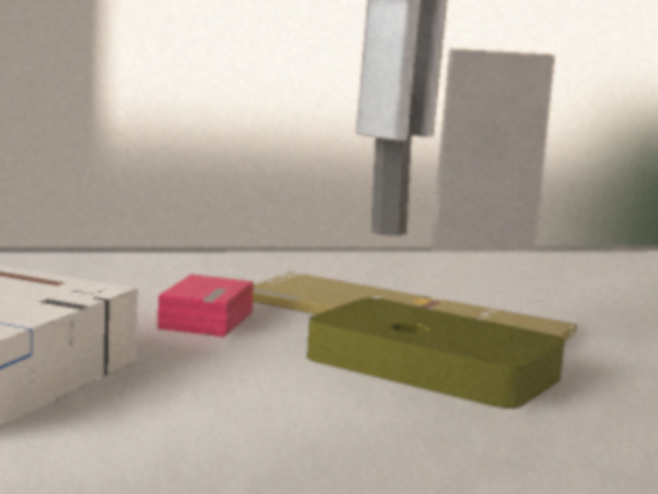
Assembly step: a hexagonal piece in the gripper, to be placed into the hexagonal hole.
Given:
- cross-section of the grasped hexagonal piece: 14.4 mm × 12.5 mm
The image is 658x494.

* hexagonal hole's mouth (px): (409, 327)
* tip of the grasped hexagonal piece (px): (388, 232)
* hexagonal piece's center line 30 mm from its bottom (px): (392, 157)
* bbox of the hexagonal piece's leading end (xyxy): [371, 229, 405, 236]
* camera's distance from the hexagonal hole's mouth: 46.0 cm
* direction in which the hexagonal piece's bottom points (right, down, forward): [-0.04, 0.98, 0.21]
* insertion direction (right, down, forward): [-0.07, 0.97, 0.23]
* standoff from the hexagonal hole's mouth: 34.6 mm
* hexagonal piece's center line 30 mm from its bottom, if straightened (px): (394, 158)
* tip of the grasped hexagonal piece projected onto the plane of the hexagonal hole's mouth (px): (382, 316)
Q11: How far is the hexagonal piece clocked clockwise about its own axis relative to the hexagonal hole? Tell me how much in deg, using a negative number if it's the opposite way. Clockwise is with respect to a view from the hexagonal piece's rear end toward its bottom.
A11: 2
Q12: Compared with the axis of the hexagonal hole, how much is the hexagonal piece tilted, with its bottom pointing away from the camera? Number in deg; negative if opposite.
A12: -1
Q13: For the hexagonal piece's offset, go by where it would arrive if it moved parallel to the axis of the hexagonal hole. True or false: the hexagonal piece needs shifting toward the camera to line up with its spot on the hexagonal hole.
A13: True
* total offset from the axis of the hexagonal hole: 17.8 mm
